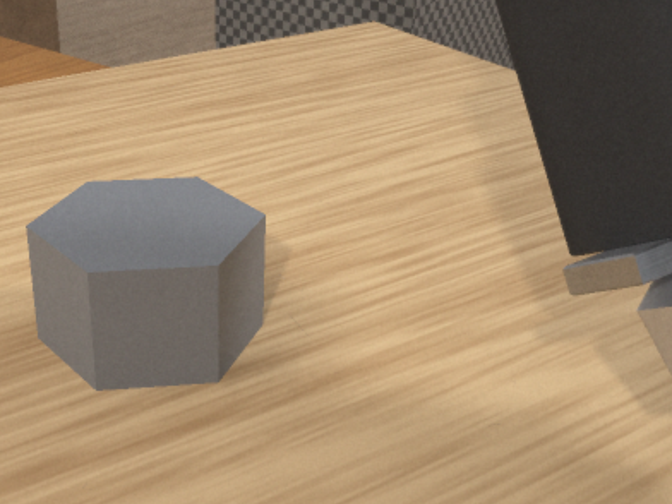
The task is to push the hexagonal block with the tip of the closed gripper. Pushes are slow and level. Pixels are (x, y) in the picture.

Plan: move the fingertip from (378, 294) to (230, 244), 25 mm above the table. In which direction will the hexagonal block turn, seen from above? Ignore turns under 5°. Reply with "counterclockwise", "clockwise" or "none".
counterclockwise
